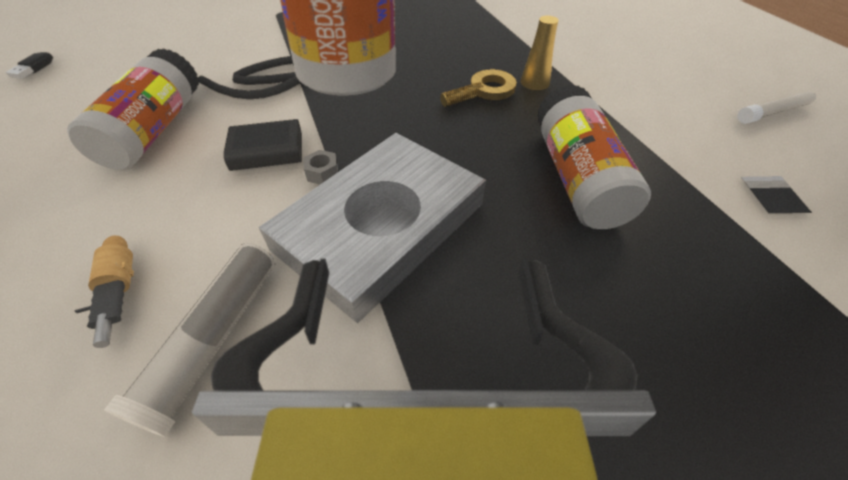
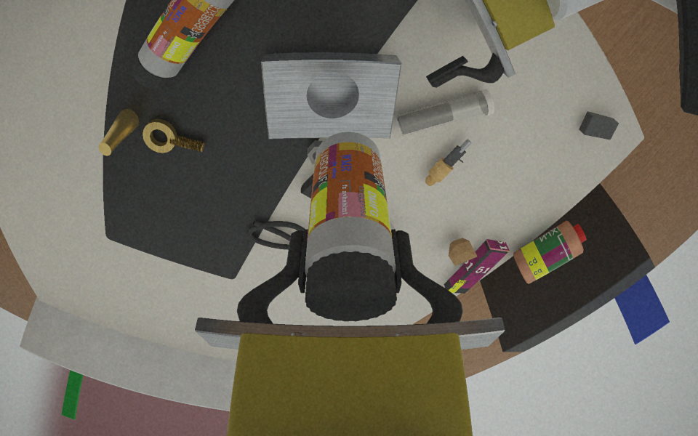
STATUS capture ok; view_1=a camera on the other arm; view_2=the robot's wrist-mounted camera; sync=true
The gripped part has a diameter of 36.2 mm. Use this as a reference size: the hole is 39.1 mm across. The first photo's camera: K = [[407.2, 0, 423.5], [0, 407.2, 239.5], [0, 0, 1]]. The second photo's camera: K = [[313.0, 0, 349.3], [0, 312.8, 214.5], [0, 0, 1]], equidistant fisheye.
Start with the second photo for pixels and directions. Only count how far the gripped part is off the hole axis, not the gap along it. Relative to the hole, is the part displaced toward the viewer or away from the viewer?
Away from the viewer
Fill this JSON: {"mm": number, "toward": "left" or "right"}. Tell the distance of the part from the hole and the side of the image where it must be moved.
{"mm": 5.3, "toward": "left"}
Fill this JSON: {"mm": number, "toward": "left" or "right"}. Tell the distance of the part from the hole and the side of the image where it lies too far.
{"mm": 5.3, "toward": "right"}
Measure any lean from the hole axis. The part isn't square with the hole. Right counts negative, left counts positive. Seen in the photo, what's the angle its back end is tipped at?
4°
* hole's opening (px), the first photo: (382, 207)
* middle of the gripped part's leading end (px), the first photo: (346, 73)
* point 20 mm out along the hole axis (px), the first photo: (379, 177)
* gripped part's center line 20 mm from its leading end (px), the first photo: (340, 15)
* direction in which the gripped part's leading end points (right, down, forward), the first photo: [-0.03, 0.68, 0.74]
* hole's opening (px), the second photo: (332, 95)
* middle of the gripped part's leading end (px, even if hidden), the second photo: (347, 157)
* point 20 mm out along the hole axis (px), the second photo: (333, 107)
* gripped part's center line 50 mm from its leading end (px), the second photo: (349, 223)
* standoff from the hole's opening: 72.6 mm
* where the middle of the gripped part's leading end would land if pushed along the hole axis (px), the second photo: (340, 101)
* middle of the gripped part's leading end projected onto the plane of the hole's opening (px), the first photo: (368, 209)
